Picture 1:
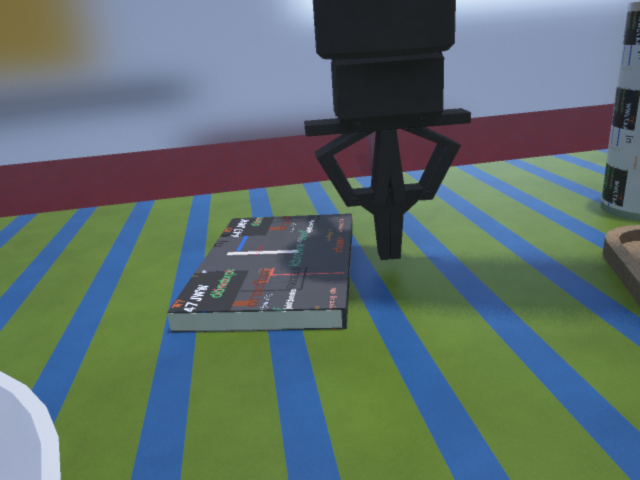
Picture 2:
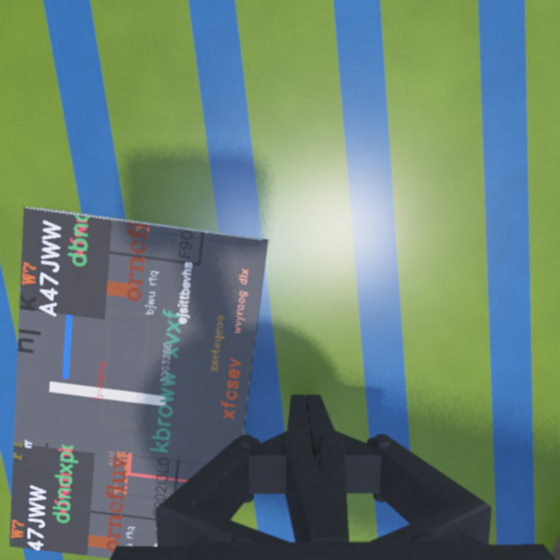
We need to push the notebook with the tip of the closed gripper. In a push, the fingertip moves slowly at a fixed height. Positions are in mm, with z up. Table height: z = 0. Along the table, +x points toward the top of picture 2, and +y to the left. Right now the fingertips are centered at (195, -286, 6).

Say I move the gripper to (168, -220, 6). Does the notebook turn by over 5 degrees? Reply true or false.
true

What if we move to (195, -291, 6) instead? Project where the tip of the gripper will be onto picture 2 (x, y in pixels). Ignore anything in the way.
(318, 409)

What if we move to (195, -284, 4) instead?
(299, 406)

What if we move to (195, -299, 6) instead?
(340, 409)
